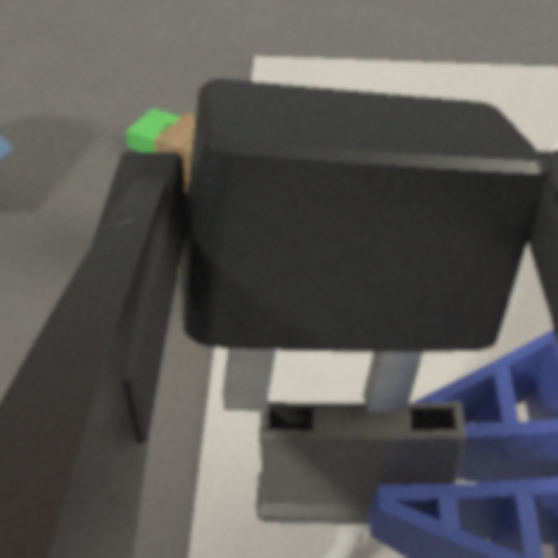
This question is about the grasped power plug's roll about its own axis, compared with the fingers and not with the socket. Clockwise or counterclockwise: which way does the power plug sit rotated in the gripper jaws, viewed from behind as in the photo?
Counterclockwise
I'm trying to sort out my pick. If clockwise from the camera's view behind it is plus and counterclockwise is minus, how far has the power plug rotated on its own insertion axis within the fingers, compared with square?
-9.2°
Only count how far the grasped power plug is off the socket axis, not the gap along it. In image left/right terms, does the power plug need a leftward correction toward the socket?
No
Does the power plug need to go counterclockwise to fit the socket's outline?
No
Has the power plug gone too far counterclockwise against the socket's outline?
Yes
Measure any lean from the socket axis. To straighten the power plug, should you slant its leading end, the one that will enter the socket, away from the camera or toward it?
away
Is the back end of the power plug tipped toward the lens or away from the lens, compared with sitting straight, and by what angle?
Away from the lens, 10.7°
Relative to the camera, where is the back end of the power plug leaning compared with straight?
Away from the camera
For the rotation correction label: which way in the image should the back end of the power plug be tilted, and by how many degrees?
Left, 8.3°
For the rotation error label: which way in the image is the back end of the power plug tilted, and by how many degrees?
Right, 8.3°
